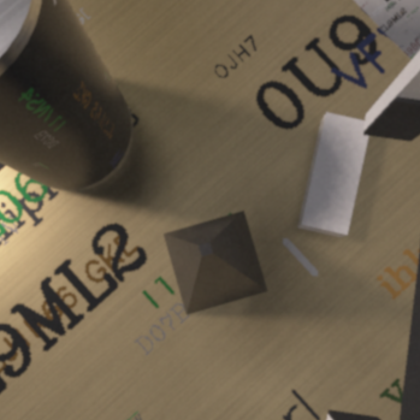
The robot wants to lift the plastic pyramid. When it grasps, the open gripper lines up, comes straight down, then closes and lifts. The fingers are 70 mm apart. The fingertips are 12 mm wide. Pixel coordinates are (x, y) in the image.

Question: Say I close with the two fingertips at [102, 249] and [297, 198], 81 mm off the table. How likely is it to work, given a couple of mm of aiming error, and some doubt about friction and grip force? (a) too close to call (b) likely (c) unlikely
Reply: a
